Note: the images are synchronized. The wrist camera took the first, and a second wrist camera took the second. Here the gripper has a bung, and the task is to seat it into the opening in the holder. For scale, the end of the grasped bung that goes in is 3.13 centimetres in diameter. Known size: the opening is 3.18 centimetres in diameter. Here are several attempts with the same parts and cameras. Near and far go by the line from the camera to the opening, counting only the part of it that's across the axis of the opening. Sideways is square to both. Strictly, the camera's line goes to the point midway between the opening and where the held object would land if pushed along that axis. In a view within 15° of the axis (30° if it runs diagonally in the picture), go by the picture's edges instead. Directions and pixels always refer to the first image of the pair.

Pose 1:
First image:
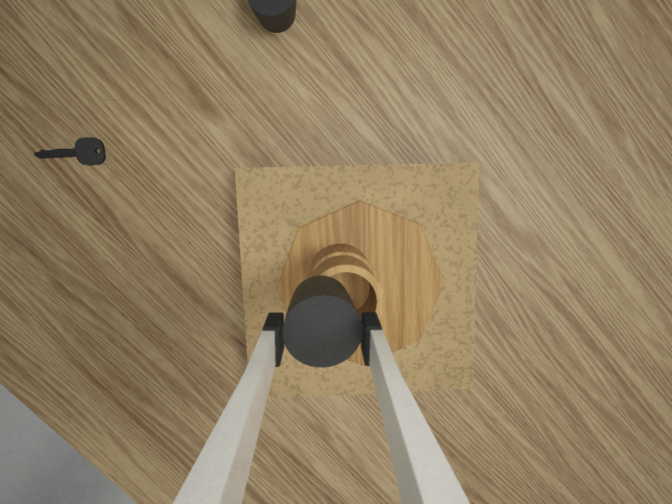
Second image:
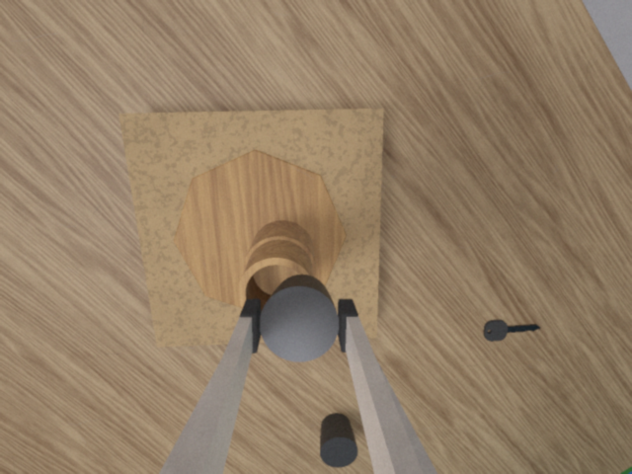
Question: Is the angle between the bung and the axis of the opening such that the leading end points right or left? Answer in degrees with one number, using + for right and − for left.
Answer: -2
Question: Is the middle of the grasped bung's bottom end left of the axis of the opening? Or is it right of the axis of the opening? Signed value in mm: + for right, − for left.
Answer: -12.7
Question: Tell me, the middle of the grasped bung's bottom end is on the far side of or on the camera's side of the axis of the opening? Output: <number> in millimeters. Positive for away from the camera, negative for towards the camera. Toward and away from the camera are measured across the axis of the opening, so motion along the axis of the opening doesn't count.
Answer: -3.1
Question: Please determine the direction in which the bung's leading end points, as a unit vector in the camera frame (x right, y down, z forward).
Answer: [-0.08, -0.27, 0.96]

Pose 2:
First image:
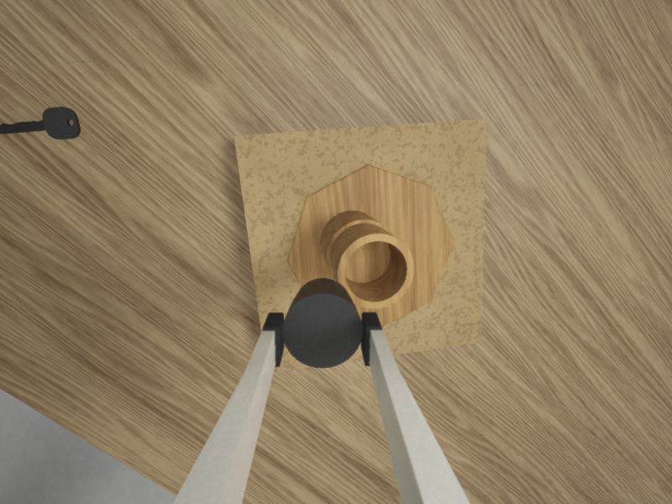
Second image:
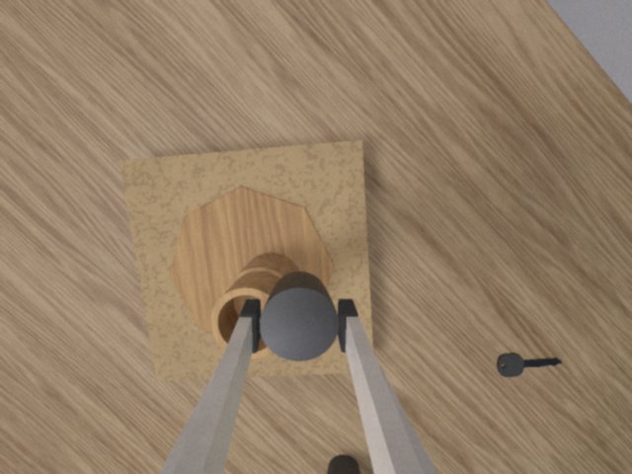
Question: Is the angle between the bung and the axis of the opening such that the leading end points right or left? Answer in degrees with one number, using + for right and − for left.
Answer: 5
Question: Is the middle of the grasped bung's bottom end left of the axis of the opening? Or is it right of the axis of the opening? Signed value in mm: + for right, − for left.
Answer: -31.2
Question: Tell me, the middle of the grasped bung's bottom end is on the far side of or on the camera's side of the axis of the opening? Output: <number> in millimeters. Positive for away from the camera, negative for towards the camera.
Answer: 2.0
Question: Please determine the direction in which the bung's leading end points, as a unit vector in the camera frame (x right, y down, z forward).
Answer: [-0.04, -0.21, 0.98]
